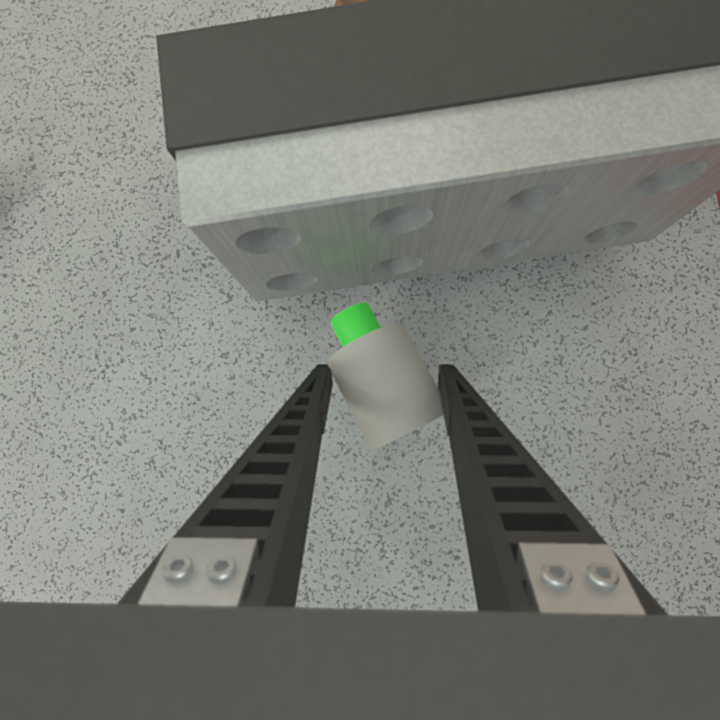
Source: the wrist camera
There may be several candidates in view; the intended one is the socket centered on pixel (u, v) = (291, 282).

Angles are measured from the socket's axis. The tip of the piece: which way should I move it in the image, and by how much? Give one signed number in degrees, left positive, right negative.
-18°
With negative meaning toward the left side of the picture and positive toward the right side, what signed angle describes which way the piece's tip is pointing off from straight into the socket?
-18°
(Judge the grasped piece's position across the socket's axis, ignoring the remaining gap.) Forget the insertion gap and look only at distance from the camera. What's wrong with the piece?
Too far from the camera.
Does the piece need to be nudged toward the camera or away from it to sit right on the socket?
Toward it
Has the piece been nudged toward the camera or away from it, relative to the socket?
Away from it
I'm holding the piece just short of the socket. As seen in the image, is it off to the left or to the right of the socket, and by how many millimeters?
To the right, 19.6 mm
